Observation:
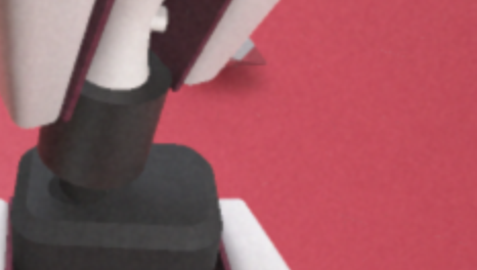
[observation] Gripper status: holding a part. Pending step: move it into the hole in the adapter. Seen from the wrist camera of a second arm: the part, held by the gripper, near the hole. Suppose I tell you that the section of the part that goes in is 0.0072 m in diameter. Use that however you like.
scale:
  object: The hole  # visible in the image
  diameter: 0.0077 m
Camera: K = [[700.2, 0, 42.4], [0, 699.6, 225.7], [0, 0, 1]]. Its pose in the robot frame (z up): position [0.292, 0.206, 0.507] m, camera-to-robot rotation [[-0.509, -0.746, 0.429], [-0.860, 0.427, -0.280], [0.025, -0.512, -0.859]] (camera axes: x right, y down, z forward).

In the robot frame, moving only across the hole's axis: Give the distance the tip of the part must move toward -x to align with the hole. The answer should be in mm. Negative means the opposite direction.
-2
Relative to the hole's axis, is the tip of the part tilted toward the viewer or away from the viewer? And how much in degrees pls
away, 3°
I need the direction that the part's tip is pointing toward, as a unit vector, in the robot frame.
[-0.14, 0.21, -0.97]
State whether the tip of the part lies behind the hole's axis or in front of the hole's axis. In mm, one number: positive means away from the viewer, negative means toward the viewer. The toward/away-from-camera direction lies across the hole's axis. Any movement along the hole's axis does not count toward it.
-1
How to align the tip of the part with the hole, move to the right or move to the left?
left
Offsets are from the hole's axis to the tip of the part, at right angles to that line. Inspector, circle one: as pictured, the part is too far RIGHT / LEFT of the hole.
Right
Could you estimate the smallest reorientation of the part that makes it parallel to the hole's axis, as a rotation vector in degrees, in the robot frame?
[-5, 7, 2]
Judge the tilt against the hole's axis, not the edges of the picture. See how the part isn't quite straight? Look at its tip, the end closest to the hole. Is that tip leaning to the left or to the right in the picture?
Left
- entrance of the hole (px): (73, 187)
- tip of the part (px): (83, 186)
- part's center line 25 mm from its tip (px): (119, 34)
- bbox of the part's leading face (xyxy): [58, 170, 107, 204]
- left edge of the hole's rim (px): (47, 186)
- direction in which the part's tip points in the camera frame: [-0.13, 0.69, 0.72]
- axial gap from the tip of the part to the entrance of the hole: 1 mm
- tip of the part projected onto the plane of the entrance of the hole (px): (82, 193)
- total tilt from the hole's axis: 9°
